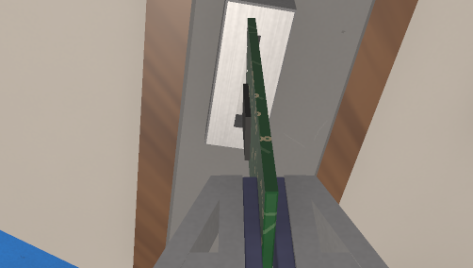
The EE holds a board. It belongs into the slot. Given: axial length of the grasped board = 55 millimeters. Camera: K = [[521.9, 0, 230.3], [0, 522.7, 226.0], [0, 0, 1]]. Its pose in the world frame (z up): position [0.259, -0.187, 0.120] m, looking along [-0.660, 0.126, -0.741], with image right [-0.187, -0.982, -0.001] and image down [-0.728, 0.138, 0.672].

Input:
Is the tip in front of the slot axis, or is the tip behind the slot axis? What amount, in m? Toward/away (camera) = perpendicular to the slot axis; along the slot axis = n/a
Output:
In front, 0.0041 m
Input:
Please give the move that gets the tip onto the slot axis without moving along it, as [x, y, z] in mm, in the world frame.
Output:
[-4.0, 1.4, 0.0]
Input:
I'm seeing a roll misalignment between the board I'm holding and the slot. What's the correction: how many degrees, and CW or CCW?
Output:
9° CW
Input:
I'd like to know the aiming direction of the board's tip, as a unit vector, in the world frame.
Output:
[0.00, 0.02, -1.00]
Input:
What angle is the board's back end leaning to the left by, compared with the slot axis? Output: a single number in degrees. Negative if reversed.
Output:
-1
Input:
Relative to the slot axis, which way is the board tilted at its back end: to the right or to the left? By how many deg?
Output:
Right, 1 deg
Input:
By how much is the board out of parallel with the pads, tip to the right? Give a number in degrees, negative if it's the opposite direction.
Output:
-1
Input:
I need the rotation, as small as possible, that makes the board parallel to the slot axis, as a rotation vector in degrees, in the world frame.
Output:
[-1, 0, 0]
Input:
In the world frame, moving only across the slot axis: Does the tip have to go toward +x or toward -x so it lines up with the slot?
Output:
-x
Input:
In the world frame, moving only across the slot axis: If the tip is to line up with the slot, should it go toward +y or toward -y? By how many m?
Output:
+y, 0.0014 m
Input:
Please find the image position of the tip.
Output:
(250, 69)
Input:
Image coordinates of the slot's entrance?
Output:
(246, 84)
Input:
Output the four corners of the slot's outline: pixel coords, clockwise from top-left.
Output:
(251, 34), (261, 35), (242, 128), (233, 126)
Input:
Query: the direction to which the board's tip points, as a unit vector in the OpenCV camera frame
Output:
[-0.02, -0.67, 0.74]
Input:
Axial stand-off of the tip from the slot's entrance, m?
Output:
0.0016 m
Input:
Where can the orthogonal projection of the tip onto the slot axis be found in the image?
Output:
(246, 87)
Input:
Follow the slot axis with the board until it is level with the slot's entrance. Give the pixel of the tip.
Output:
(249, 66)
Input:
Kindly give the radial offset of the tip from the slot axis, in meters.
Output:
0.0042 m
